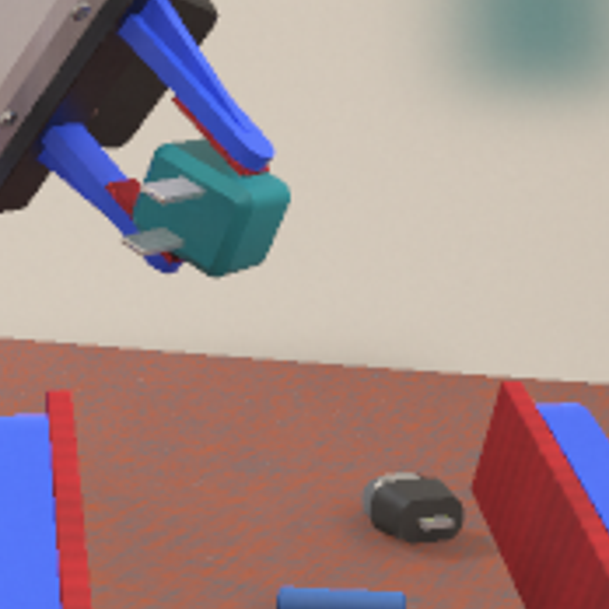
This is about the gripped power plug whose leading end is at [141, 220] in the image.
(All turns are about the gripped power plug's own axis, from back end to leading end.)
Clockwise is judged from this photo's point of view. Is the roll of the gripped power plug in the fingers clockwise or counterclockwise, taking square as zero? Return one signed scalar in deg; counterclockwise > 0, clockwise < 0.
18

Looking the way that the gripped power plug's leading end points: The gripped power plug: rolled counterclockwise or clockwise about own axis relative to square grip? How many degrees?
clockwise, 18°

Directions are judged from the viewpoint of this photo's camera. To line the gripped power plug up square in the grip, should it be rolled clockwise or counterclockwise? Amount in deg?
clockwise, 18°
